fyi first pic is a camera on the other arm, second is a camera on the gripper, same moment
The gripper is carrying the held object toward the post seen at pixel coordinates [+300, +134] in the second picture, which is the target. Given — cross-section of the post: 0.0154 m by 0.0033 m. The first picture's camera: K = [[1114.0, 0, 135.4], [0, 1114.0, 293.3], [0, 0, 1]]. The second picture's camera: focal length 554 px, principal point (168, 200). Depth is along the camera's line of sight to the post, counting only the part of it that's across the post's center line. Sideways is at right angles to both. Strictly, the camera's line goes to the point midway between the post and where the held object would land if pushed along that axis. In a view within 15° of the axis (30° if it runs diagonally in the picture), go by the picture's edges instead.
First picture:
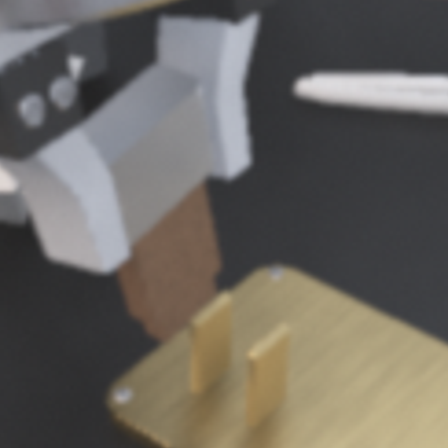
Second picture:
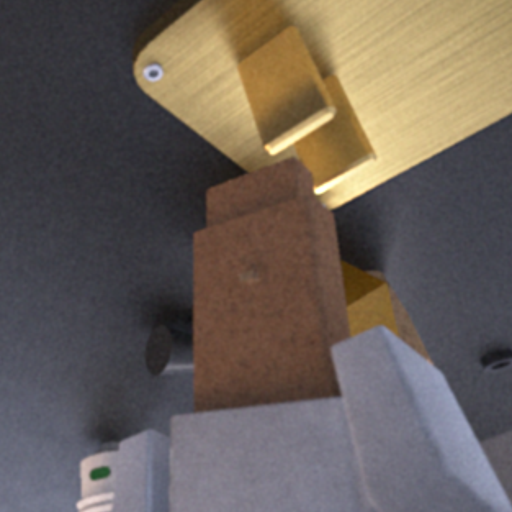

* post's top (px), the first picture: (210, 306)
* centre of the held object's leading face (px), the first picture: (182, 313)
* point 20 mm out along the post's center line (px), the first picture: (210, 245)
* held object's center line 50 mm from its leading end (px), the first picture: (145, 169)
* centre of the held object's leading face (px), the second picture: (257, 181)
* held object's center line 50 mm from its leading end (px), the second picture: (277, 469)
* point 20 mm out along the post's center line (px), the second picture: (334, 219)
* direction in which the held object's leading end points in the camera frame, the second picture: [0.02, -0.86, 0.50]
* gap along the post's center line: 5 mm
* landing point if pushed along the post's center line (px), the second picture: (252, 163)
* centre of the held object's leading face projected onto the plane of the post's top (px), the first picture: (182, 327)
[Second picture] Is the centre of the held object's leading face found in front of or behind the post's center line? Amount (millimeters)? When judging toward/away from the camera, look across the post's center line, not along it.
behind, 3 mm
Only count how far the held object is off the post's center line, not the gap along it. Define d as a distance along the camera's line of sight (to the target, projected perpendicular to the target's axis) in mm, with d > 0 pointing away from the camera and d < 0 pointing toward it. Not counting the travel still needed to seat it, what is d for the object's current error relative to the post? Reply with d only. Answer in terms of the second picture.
3
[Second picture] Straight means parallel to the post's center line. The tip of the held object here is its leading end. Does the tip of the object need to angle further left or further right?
Further left
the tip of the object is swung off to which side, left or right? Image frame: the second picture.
right
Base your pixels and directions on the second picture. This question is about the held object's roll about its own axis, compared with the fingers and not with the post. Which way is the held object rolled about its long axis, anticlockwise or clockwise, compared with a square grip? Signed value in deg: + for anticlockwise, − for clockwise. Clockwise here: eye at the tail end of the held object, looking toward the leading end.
-4
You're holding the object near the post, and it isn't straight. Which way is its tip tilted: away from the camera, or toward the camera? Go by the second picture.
toward
